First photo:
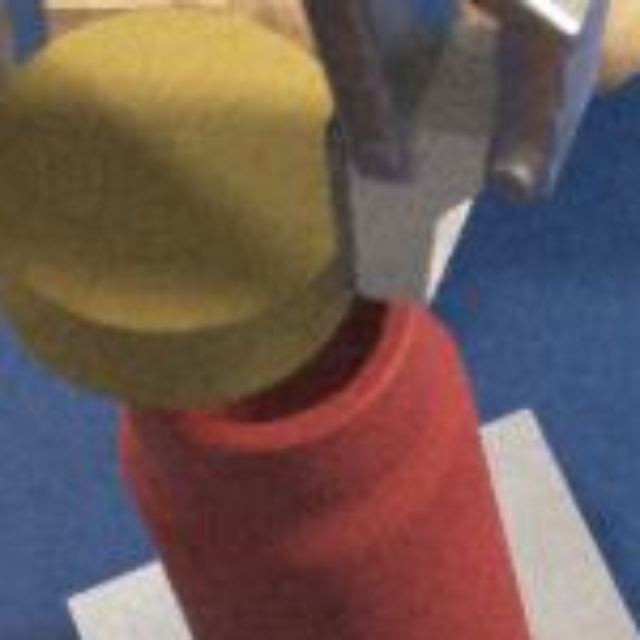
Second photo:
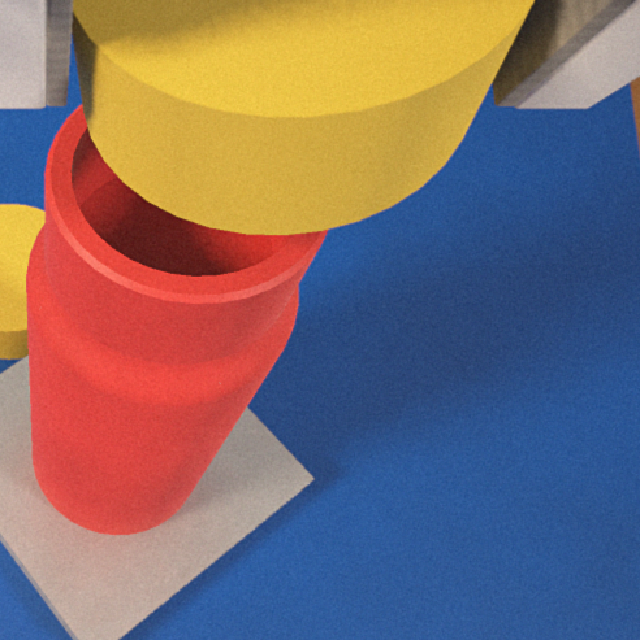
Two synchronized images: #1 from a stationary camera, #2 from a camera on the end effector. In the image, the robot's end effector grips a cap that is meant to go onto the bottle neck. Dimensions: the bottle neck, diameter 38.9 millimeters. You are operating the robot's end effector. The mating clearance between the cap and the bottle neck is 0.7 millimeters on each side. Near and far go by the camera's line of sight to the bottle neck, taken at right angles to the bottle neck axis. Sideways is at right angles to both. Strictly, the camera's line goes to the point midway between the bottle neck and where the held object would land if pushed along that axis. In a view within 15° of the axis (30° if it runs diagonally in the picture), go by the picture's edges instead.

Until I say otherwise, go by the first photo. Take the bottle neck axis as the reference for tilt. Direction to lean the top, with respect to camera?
Away from the camera.

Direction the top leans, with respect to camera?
Toward the camera.

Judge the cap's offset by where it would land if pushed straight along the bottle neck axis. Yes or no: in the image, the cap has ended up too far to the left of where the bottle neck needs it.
Yes

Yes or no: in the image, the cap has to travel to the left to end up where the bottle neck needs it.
No

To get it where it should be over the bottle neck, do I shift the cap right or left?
right

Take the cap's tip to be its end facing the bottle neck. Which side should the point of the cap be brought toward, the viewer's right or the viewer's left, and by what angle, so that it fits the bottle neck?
The viewer's right, 8°
